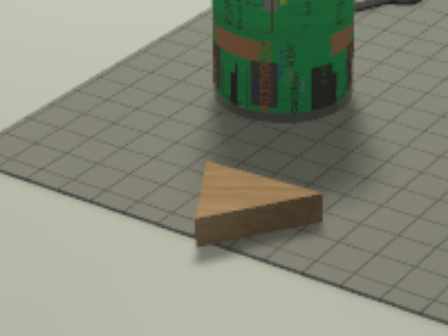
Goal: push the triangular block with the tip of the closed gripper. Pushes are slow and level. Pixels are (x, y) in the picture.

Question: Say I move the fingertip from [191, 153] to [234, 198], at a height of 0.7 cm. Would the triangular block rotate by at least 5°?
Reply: Yes.
